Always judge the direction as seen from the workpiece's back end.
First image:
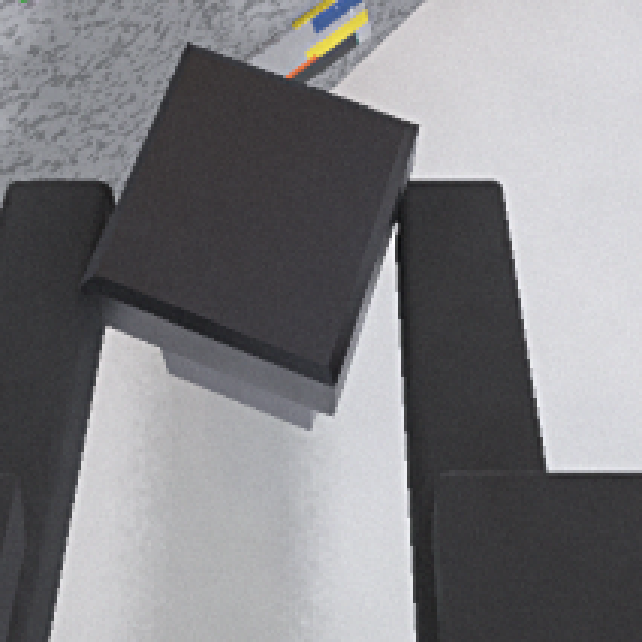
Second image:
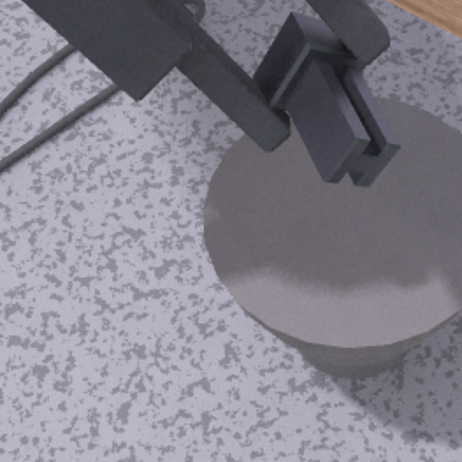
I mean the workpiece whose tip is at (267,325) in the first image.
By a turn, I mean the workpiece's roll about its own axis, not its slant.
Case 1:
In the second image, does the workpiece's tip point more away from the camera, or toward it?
toward
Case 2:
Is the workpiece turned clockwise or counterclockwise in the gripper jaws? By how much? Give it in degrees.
clockwise, 20°
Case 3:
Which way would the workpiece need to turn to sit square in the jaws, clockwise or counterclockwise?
counterclockwise
